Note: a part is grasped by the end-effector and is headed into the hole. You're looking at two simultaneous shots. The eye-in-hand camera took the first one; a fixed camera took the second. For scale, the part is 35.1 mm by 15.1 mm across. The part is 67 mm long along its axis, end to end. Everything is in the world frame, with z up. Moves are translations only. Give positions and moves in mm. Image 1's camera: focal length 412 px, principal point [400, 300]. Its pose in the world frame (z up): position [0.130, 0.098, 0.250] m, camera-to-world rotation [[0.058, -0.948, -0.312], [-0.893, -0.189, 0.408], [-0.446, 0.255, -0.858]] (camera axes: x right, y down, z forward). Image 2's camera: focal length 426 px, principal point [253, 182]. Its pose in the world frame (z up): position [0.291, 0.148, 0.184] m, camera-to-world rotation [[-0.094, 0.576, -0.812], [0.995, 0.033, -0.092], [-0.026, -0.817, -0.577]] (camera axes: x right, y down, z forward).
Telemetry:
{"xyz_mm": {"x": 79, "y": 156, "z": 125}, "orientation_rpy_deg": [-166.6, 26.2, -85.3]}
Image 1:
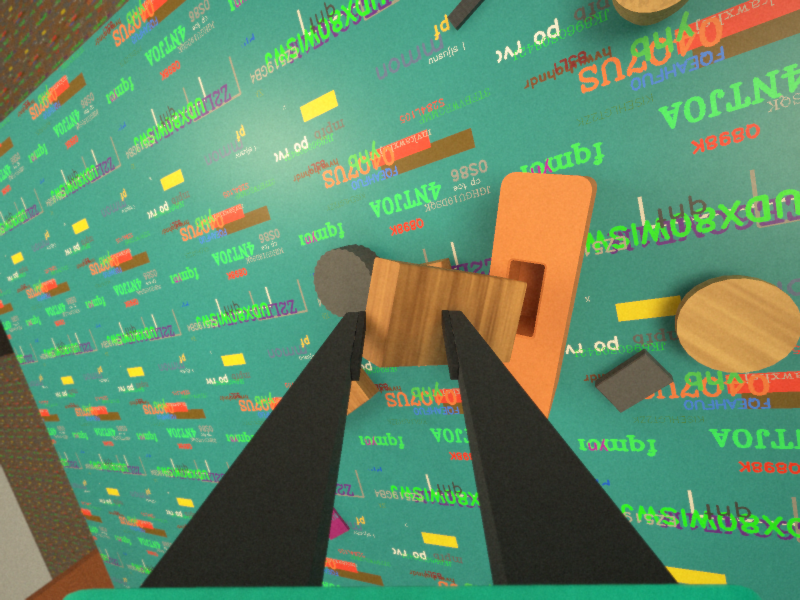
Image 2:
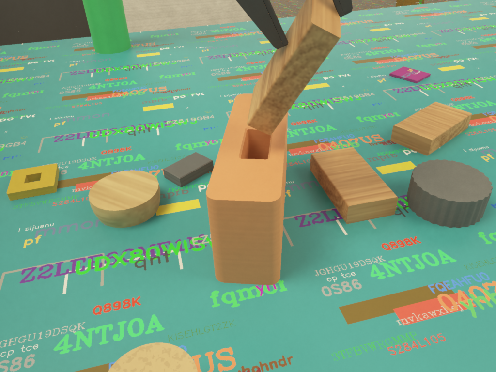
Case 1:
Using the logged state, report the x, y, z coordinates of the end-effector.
{"x": 79, "y": 156, "z": 125}
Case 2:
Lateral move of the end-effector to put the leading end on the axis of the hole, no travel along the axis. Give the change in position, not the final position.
{"x": 5, "y": -3, "z": 0}
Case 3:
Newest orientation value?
[-166.6, 26.2, -85.3]
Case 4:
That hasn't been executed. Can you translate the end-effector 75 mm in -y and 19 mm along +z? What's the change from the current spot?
{"x": 0, "y": -75, "z": 19}
